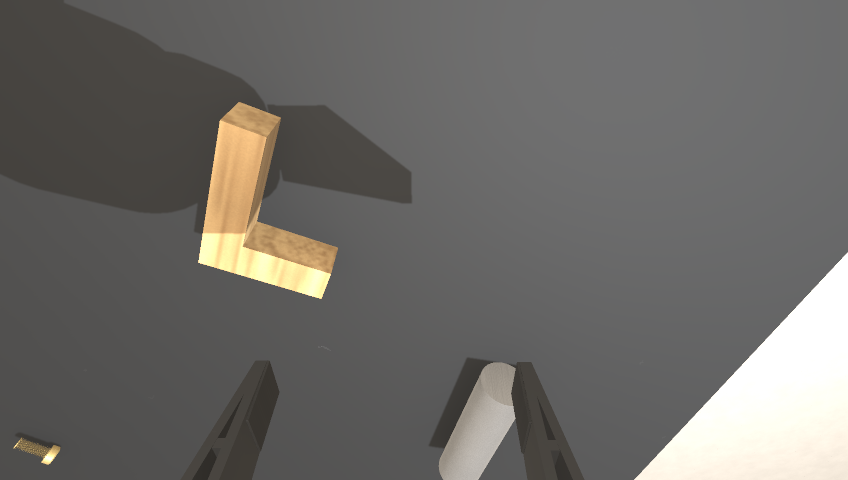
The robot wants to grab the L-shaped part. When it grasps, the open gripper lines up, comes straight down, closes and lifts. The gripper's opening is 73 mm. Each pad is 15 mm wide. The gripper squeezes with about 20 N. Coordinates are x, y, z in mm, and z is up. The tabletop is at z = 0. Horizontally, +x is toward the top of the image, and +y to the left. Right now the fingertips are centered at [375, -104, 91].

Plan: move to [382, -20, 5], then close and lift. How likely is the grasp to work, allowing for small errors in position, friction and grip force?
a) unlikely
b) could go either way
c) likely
c

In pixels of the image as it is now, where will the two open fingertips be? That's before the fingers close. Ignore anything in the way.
[140, 208] and [300, 208]
